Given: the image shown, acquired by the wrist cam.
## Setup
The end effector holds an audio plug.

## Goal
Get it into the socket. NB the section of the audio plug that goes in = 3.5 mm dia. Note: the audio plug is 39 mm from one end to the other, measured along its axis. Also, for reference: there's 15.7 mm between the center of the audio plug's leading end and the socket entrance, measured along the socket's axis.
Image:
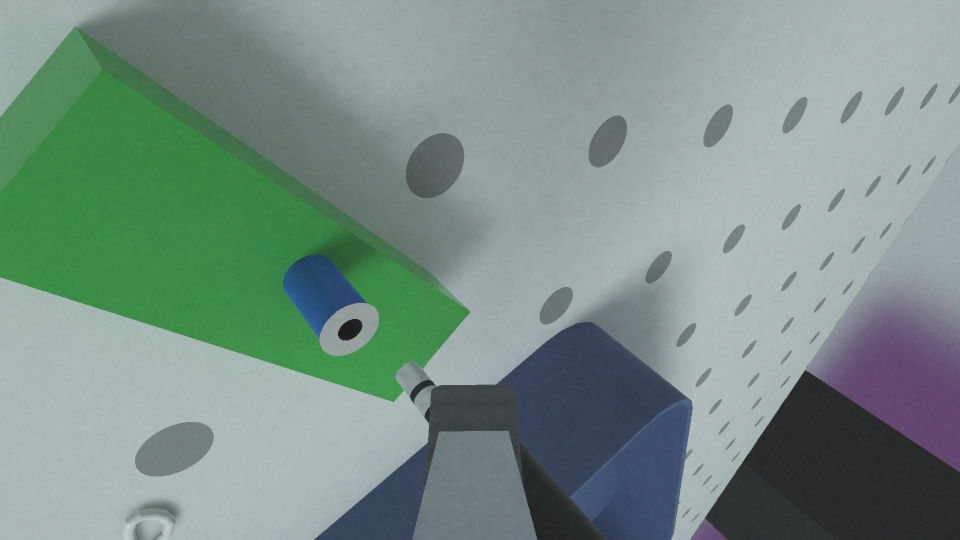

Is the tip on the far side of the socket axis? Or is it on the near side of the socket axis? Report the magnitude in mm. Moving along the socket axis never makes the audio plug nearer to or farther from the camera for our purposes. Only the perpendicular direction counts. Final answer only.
Near side, 4.8 mm
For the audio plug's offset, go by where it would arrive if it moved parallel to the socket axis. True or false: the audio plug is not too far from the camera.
True
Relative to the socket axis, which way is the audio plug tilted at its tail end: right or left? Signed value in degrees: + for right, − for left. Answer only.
-1
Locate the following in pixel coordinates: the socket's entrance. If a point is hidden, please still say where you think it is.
(350, 329)
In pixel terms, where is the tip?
(405, 369)
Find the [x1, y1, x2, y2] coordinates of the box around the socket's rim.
[337, 318, 362, 340]
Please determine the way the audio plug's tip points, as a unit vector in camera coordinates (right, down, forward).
[-0.59, -0.54, 0.61]
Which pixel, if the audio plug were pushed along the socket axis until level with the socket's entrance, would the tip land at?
(350, 302)
